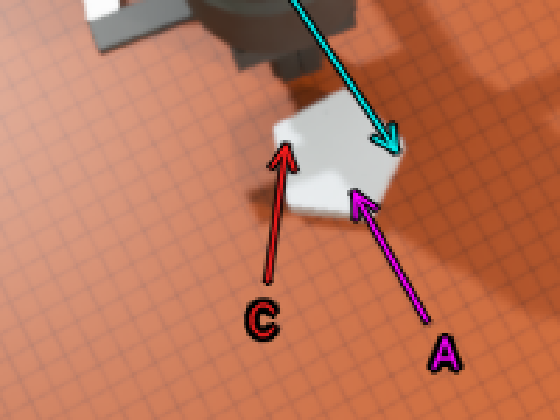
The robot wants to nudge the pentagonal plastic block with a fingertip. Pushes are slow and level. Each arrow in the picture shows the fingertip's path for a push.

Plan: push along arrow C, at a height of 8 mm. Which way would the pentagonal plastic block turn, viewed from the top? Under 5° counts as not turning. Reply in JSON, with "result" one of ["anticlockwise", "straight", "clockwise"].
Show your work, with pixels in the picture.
The push goes from (267, 281) to (285, 146).
In the picture, it goes mostly up.
The center of mass is at (337, 159).
The push's line passes left of the center of mass.
Pushing up, left of the center of mass, turns it clockwise.
Answer: {"result": "clockwise"}
